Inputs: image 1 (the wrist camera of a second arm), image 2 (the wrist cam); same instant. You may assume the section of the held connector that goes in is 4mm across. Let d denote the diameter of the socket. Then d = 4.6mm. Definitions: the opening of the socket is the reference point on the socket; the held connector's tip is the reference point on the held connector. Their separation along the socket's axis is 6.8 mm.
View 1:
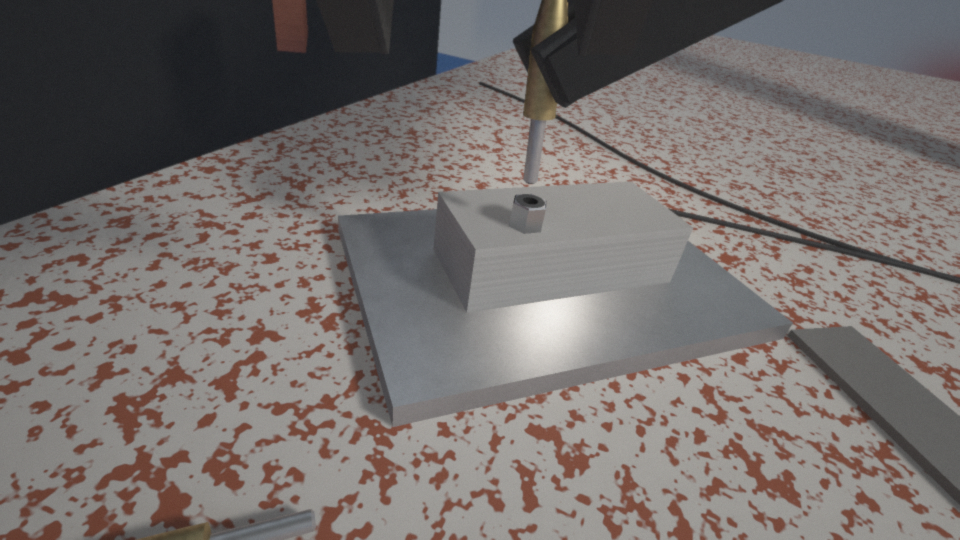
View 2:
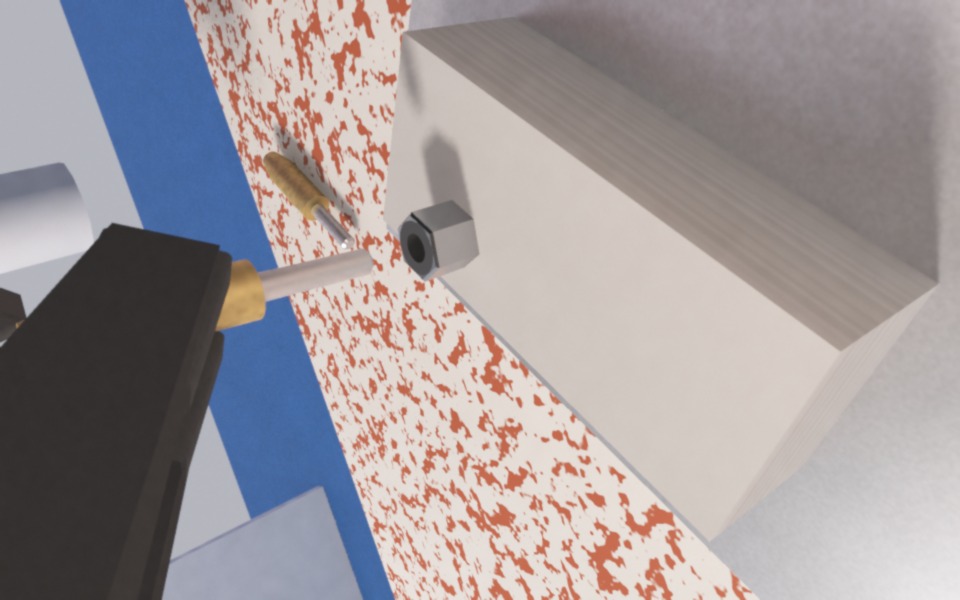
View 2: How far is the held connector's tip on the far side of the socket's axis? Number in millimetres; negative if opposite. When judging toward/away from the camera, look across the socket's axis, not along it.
+2.8
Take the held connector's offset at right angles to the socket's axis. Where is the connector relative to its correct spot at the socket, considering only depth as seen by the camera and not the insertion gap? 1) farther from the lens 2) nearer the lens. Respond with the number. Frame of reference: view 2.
1
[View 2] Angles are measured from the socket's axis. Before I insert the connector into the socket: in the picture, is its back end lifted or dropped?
Lifted
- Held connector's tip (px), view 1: (530, 182)
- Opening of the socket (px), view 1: (530, 200)
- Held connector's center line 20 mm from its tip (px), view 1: (540, 108)
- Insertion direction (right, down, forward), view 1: [-0.12, 0.82, 0.57]
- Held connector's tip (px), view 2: (368, 260)
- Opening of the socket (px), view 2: (416, 248)
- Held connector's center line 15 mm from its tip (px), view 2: (273, 284)
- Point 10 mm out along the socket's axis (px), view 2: (358, 267)
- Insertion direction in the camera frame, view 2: [0.77, -0.31, 0.56]
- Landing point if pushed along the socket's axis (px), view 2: (406, 248)
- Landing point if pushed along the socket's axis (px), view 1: (525, 204)
